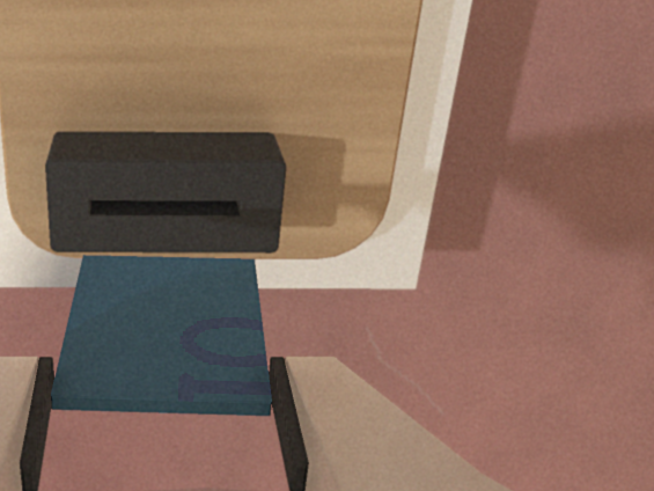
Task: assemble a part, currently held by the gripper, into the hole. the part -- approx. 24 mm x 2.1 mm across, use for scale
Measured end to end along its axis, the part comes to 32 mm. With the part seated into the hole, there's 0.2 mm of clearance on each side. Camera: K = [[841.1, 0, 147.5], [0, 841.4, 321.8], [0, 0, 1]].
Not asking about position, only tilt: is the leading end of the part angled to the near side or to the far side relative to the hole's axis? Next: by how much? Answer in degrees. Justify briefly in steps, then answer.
If it were straight, the part would be seen about 27° from end-on
It's seen about 29° from end-on
Its rear end leans 29 - 27 = 2° to the far side, so its leading end points to the near side
Final answer: 2 degrees to the near side

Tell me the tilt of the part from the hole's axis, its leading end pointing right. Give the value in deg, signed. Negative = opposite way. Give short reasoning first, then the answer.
Leading end at (168, 262)
30 mm back along its center line: (161, 395)
If it were straight, that would be at (174, 388)
The difference has a component of 13.4 px left
At about 9.05 px/mm, that's 13.4 / 9.05 = 1.5 mm
Its rear end leans asin(1.5 / 30) = 3° that way, so its leading end points right
Final answer: 3

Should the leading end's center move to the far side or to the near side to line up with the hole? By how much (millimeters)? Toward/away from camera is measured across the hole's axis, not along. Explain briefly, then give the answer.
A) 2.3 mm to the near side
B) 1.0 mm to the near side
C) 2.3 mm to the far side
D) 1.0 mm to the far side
Leading end at (168, 262), hole at (165, 208)
Gap along the axis ≈ 21.0 mm
Pushed straight in, it lands at (165, 203)
Its miss has a component of 5.6 px to the near side
Scale that way ≈ 5.71 px/mm
Offset = 5.6 / 5.71 = 1.0 mm
Final answer: D
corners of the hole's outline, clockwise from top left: (89, 200), (240, 201), (239, 216), (90, 215)
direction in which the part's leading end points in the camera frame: [0.05, -0.55, 0.83]
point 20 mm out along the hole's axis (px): (167, 265)
